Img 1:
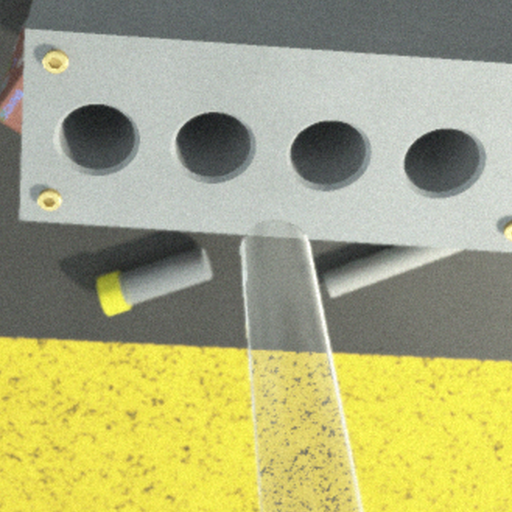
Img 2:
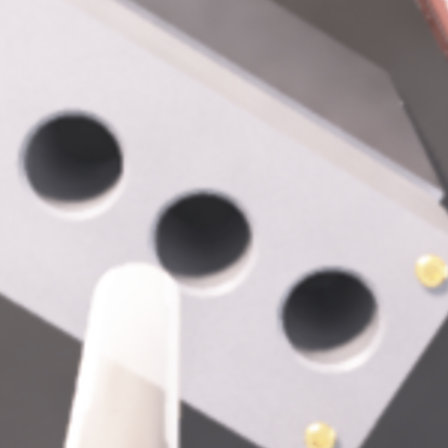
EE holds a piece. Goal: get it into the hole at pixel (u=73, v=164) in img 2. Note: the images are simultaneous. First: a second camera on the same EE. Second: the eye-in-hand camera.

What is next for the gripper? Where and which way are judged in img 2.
Tilt the piece's tail end 5.8° up in the image, pivoting on its tip. Move the piece 10.1 mm left and 11.2 mm up in the image. Then slide it straight in.
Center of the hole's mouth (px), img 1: (328, 155)
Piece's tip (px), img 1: (274, 246)
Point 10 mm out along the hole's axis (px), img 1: (338, 187)
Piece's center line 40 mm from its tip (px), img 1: (303, 458)
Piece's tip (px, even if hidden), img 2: (137, 301)
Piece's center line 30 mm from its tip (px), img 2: (127, 406)
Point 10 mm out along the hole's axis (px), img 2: (67, 176)
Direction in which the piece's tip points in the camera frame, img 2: [-0.01, -0.26, 0.96]
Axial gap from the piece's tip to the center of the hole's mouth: 32.5 mm
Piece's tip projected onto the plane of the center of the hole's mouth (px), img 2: (147, 243)
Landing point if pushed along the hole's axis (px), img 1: (252, 130)
